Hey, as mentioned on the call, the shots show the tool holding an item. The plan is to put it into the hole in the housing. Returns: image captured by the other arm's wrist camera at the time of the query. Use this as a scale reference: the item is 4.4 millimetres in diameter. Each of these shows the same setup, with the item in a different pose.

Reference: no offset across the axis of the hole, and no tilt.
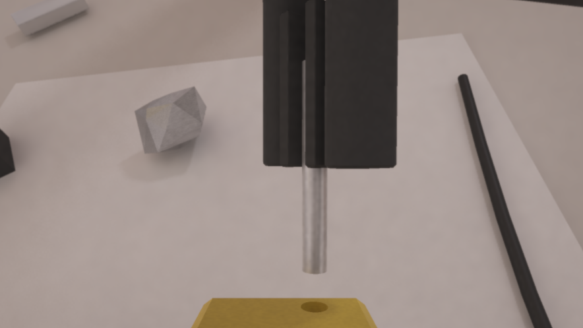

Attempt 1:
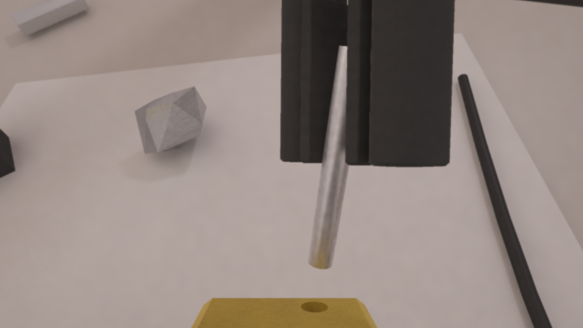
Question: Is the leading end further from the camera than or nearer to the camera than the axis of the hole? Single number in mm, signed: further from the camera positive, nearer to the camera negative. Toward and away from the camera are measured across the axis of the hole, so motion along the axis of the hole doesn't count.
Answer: 0.4

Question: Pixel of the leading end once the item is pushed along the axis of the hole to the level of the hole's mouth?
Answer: (319, 306)

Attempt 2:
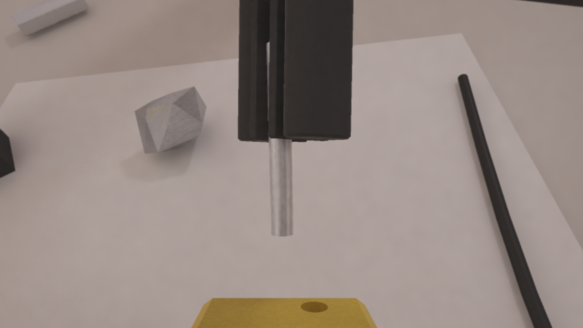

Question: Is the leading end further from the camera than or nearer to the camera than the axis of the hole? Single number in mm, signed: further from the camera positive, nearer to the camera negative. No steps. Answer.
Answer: 6.9

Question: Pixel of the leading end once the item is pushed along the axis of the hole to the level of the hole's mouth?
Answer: (282, 292)
